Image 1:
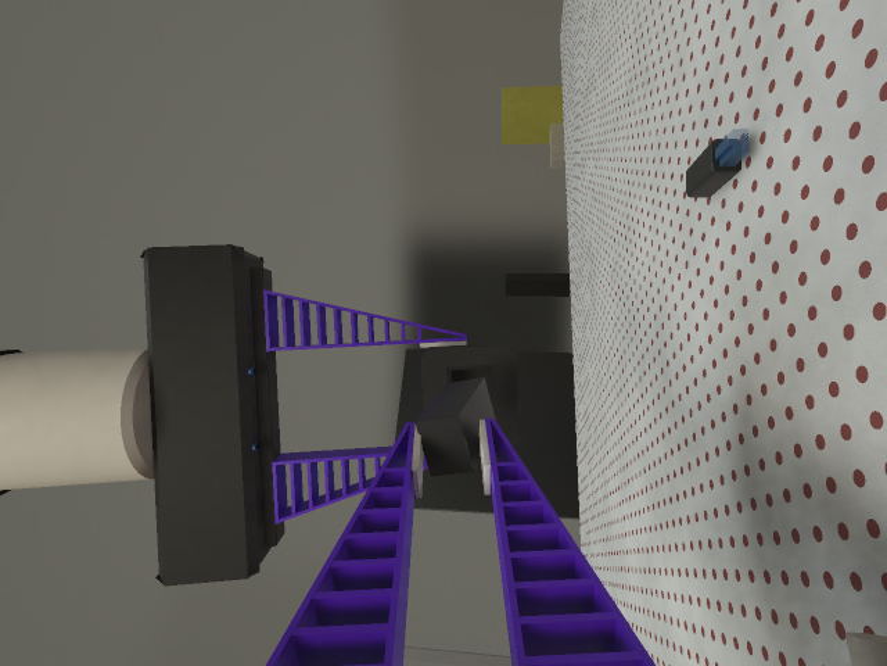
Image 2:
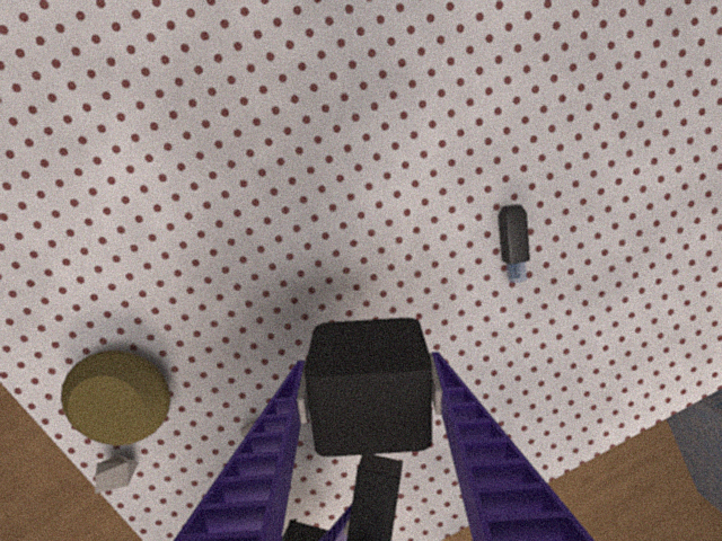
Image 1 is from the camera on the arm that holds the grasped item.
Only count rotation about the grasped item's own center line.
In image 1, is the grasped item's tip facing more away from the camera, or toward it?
Away
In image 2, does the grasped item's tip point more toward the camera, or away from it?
Toward
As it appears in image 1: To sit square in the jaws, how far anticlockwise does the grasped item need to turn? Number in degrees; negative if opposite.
-12
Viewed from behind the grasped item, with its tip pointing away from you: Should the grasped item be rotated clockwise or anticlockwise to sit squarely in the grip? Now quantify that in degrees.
Clockwise, 12°
